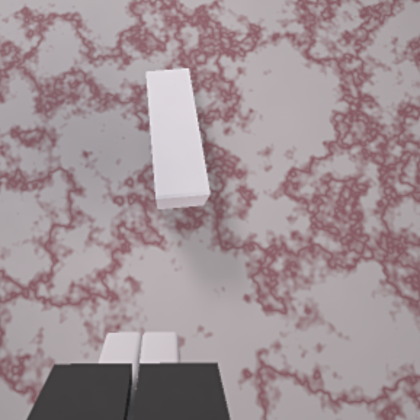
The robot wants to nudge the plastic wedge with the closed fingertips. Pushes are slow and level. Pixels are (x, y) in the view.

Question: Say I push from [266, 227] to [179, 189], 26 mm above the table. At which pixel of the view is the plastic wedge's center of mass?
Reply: [176, 150]

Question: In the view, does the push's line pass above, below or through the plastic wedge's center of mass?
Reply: Below it

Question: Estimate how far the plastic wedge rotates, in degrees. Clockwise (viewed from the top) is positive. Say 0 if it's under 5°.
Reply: 29
